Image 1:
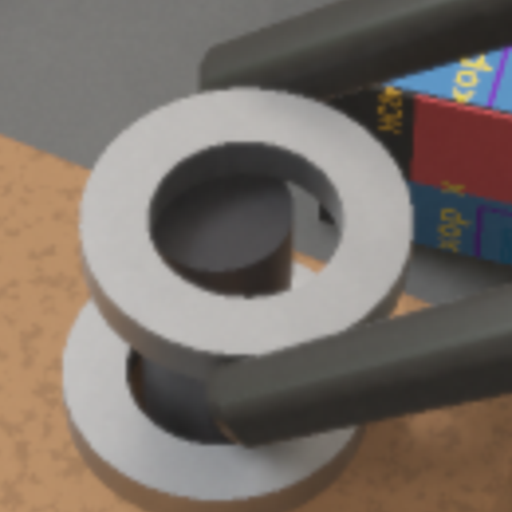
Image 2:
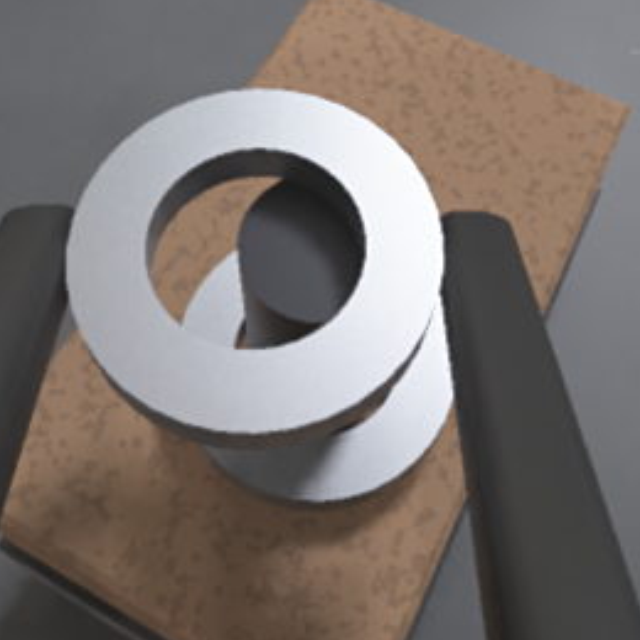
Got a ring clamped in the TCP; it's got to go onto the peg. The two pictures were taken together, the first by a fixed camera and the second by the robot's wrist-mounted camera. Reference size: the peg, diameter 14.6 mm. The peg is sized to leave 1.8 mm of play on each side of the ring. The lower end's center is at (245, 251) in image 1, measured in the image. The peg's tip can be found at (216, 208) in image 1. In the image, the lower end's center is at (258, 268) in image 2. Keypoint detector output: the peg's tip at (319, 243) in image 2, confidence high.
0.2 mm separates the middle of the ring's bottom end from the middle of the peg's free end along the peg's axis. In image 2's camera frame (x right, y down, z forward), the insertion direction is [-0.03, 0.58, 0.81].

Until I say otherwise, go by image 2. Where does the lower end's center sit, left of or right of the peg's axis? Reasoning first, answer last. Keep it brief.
Lower end at (258, 268), peg at (319, 243)
Gap along the axis ≈ 0.2 mm
Pushed straight on, it lands at (258, 270)
Its miss has a component of 62.0 px left
Scale that way ≈ 11.46 px/mm
Offset = 62.0 / 11.46 = 5.4 mm
Answer: Left

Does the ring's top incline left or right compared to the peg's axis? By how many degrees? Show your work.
Lower end at (258, 268)
10 mm back along its center line: (254, 214)
If it were straight, that would be at (253, 214)
The difference has a component of 0.7 px right
At about 12.8 px/mm, that's 0.7 / 12.8 = 0.1 mm
Its top leans asin(0.1 / 10) = 1° that way, so its lower end points left
Answer: Right, 1°

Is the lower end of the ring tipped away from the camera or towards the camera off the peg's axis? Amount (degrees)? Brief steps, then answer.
Lower end at (258, 268)
10 mm back along its center line: (254, 214)
If it were straight, that would be at (253, 214)
The difference has a component of 0.0 px towards the camera
At about 11.39 px/mm, that's 0.0 / 11.39 = 0.0 mm
Its top leans asin(0.0 / 10) = 0° that way
Answer: 0°

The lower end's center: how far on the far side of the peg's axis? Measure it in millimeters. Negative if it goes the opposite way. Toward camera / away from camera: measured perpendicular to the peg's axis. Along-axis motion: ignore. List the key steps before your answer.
Image 2: lower end at (258, 268), peg at (319, 243)
Image 1: lower end at (245, 251), peg at (216, 208)
Let g be the gap along the axis, d the offset away from image 2's camera, and s the offset to the right in image 2
s ≈ -5.4 mm
In image 2 it looks -2.3 mm out along the axis: 0.44 g + 0.9 d + 0.06 s = -2.3
In image 1 it looks -4.0 mm out along the axis: 0.6 g - 0.06 d + 0.8 s = -4.0
Solving: g = 0.3 mm, d = -2.3 mm
Answer: -2.3
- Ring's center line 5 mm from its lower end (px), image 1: (245, 219)
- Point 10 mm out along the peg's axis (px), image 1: (216, 143)
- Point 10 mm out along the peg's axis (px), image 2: (321, 187)
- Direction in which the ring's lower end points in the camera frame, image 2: [-0.04, 0.58, 0.81]
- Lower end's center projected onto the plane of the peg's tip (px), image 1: (245, 252)
